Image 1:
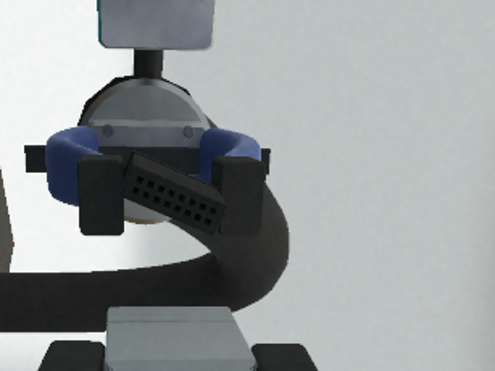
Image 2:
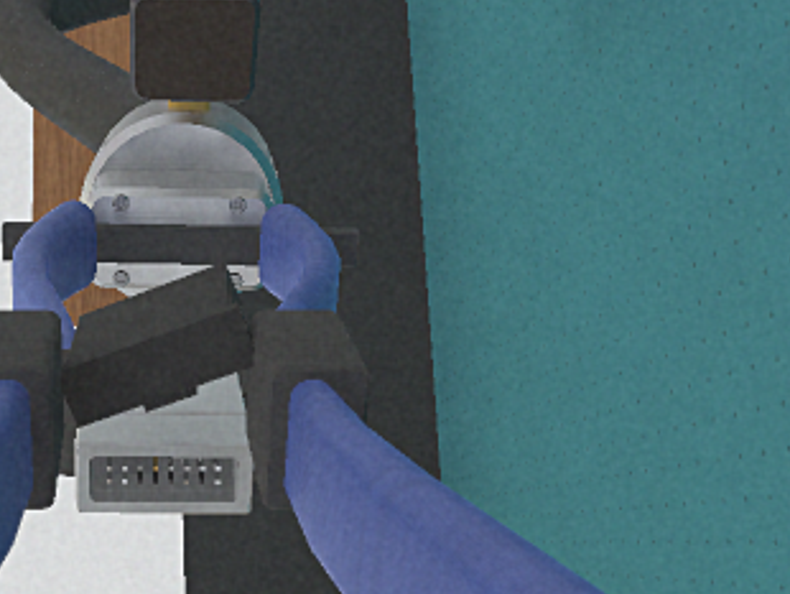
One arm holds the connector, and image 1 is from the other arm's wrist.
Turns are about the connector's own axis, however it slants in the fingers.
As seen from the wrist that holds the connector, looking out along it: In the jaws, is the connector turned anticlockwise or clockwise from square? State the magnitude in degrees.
anticlockwise, 22°
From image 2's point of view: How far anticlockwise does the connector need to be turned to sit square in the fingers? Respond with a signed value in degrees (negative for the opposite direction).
-22
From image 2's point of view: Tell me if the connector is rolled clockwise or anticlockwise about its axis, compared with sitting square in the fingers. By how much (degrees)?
anticlockwise, 22°
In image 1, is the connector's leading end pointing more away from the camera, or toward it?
toward
